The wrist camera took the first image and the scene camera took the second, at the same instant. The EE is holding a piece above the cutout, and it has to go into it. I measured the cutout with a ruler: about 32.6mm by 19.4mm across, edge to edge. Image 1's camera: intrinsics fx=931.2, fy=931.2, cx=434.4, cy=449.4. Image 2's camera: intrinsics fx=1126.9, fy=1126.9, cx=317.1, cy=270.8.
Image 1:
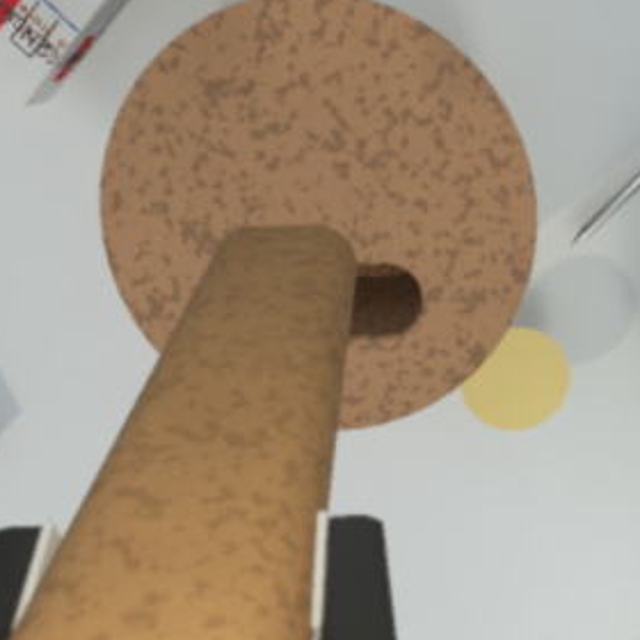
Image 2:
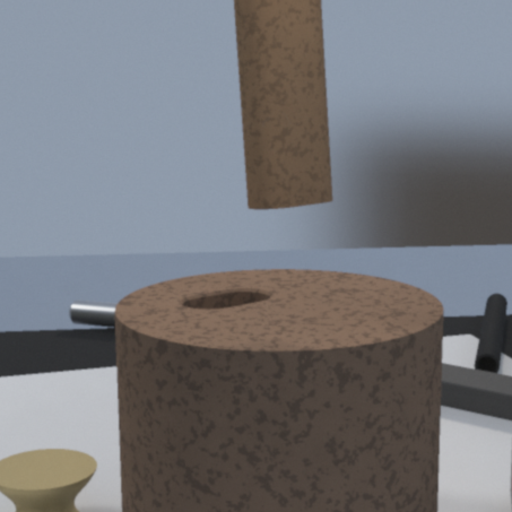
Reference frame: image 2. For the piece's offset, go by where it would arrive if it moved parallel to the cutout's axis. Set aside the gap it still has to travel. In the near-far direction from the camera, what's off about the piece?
It's too near the camera.
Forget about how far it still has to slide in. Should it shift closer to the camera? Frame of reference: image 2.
No
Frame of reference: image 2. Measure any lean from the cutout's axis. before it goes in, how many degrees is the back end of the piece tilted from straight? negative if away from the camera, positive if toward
-4°
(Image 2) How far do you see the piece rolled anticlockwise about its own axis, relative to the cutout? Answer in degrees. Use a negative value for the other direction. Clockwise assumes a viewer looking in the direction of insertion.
0
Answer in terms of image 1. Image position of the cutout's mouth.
(360, 301)
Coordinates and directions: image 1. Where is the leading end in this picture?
(286, 265)
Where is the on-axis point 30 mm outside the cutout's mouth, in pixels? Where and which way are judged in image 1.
(354, 338)
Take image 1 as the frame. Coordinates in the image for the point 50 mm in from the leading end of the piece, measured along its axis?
(255, 362)
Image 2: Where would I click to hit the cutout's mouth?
(226, 298)
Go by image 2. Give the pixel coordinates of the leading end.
(290, 204)
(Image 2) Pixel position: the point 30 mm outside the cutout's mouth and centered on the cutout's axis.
(225, 212)
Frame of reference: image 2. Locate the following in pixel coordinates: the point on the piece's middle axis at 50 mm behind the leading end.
(281, 51)
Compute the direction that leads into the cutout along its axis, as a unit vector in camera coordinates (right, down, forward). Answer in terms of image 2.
[0.00, 0.98, 0.22]
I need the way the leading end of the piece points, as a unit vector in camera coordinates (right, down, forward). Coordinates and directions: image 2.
[0.06, 0.99, 0.15]
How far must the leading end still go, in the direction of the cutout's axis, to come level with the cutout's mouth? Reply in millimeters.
33.5 mm
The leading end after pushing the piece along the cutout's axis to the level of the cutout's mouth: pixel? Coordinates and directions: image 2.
(291, 302)
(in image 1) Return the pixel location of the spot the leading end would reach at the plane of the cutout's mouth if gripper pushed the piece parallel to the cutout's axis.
(301, 233)
